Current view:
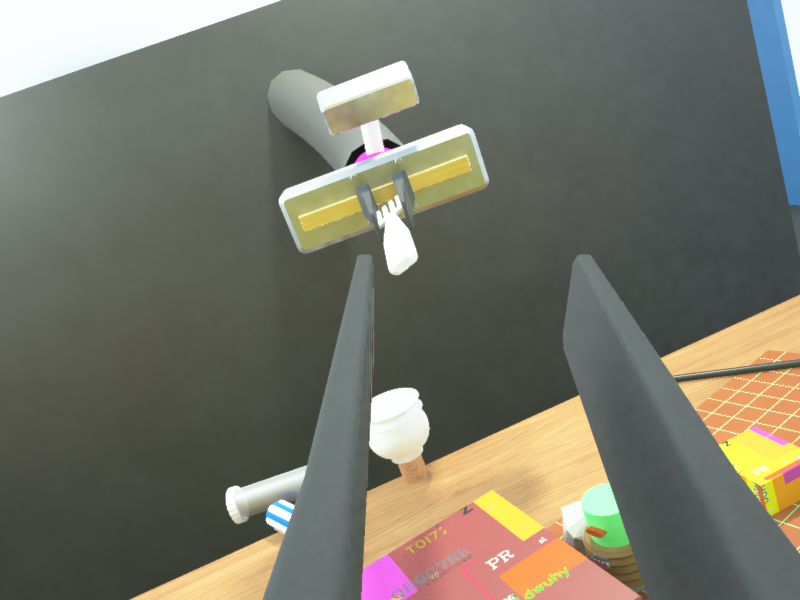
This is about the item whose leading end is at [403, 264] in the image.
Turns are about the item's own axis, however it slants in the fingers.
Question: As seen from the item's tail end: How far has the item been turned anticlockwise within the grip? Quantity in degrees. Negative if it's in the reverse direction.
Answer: -20
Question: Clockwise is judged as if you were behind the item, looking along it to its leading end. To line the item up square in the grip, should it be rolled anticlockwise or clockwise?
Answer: Anticlockwise
